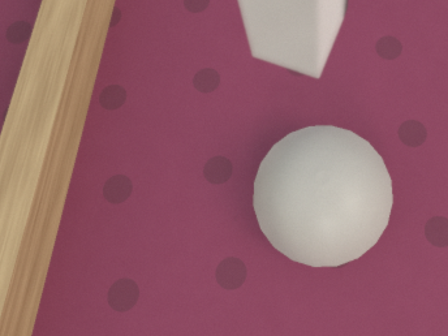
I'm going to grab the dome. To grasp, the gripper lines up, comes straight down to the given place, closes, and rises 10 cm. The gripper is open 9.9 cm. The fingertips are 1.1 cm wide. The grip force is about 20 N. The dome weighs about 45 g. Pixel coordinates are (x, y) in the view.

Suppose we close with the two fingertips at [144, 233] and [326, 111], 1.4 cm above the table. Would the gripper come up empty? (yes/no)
yes
